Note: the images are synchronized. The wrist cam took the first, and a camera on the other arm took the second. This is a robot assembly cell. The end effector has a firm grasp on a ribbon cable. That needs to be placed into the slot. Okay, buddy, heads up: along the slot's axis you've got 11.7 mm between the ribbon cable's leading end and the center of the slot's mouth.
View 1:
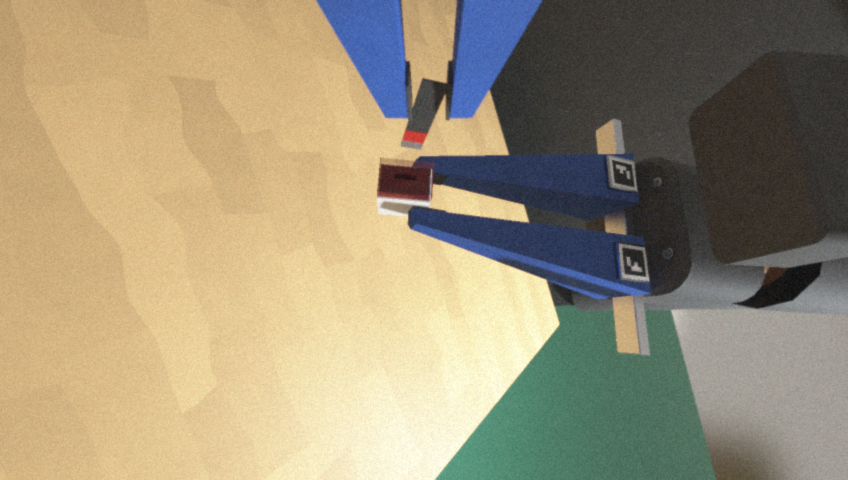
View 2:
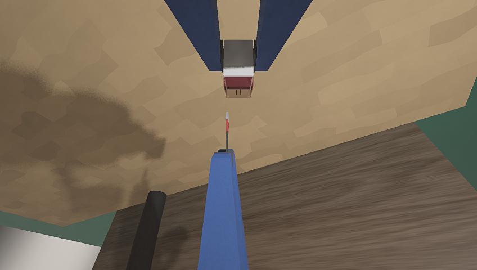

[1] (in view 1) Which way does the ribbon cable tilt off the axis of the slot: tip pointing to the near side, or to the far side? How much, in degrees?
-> 1° to the near side
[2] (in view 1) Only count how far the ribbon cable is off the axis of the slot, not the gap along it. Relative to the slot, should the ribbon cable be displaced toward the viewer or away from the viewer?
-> Toward the viewer
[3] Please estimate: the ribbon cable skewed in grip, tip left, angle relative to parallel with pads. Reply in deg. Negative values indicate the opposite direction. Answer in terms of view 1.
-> 14
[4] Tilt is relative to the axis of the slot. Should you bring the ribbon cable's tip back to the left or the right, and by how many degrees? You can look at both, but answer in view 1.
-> The right, 7°
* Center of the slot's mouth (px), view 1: (406, 176)
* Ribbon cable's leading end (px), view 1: (410, 146)
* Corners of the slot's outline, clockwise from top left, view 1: (395, 173), (417, 175), (416, 180), (395, 178)
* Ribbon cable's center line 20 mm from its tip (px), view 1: (424, 111)
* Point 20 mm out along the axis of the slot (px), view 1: (409, 149)
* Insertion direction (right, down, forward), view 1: [-0.11, 0.27, 0.96]
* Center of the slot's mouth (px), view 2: (238, 92)
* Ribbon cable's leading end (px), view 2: (227, 114)
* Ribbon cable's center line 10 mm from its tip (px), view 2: (227, 132)
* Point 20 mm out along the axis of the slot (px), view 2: (238, 129)
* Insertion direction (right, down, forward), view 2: [0.00, -1.00, 0.09]
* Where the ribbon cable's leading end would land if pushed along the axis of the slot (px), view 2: (227, 92)
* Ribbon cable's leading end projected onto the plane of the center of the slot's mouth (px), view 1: (408, 163)
